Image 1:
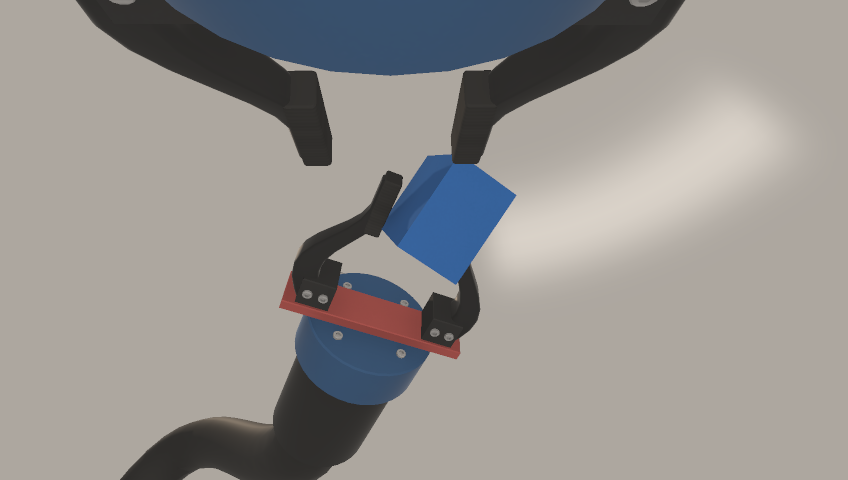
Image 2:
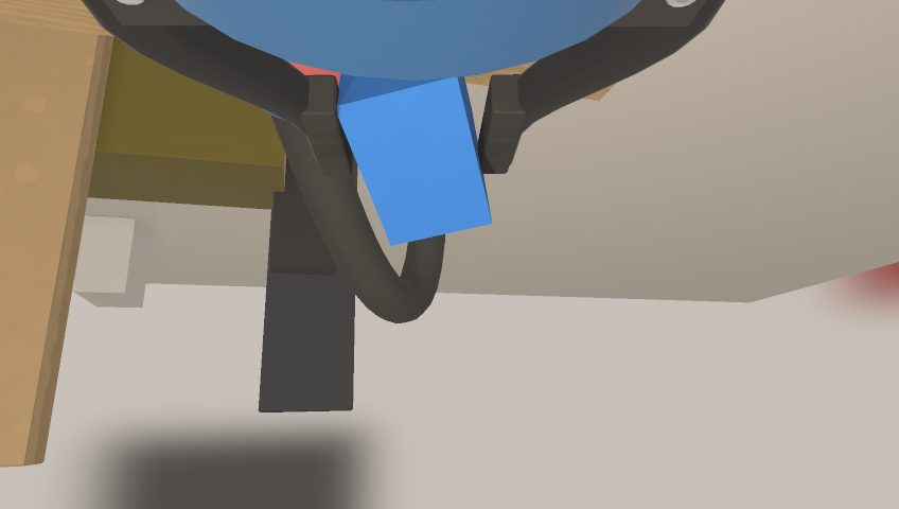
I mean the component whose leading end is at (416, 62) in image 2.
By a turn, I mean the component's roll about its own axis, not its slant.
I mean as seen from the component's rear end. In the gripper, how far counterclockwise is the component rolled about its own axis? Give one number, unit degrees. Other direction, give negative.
+15
